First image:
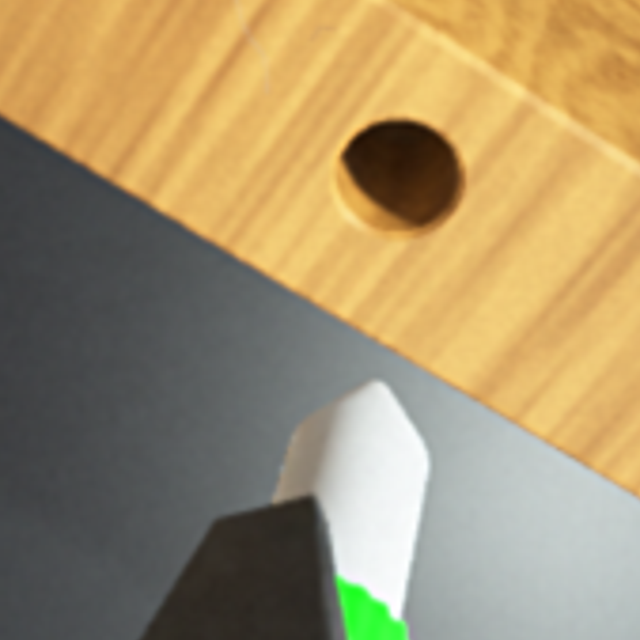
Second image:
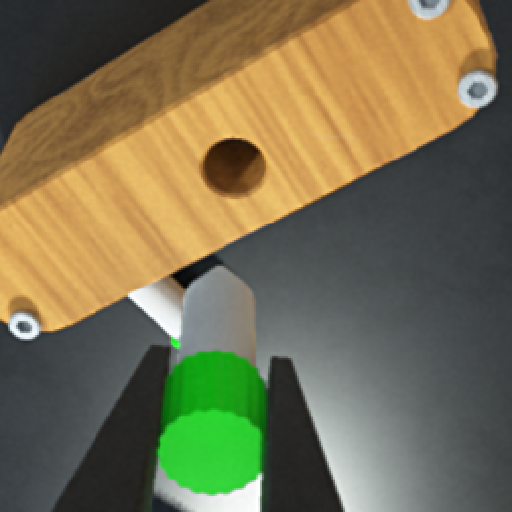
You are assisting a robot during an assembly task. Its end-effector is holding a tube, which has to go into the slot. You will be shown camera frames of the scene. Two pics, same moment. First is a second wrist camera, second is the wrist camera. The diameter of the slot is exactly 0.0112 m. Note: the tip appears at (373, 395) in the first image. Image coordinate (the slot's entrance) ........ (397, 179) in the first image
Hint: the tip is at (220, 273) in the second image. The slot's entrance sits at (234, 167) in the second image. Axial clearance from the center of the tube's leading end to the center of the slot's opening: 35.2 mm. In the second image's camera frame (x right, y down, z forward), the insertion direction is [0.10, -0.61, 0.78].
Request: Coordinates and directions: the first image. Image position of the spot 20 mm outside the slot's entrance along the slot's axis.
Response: (390, 289)
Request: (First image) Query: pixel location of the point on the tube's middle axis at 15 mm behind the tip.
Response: (346, 507)
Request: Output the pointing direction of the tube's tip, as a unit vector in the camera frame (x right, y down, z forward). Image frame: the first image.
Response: [0.18, -0.60, 0.78]
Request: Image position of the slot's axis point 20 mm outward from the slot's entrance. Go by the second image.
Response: (227, 226)
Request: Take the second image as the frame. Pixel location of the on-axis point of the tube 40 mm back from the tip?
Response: (213, 437)
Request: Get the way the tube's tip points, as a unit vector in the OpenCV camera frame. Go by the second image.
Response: [0.05, -0.55, 0.84]
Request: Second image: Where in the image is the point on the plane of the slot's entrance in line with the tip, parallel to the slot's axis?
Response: (232, 162)
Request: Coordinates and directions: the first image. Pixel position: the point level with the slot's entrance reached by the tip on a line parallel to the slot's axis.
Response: (387, 185)
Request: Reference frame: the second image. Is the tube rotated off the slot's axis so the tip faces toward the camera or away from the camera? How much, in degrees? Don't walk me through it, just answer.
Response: Away, 4.9°
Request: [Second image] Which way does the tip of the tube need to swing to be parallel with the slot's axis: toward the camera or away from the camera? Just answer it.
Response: Toward
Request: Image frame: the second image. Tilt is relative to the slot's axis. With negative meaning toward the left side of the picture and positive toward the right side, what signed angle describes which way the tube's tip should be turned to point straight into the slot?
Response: +2.0°
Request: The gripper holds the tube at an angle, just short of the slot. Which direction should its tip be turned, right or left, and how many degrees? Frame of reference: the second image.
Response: Right, 2.0 degrees
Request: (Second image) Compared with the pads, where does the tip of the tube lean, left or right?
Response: Left
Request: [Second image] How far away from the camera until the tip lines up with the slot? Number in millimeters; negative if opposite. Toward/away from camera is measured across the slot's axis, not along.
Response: 1.0
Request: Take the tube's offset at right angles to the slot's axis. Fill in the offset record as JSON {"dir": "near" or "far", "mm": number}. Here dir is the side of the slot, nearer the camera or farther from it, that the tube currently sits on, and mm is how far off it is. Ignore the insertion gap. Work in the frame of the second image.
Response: {"dir": "near", "mm": 1.0}
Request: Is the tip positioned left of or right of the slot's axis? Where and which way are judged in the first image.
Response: Left
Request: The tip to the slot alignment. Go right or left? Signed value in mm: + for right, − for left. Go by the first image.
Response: 0.9
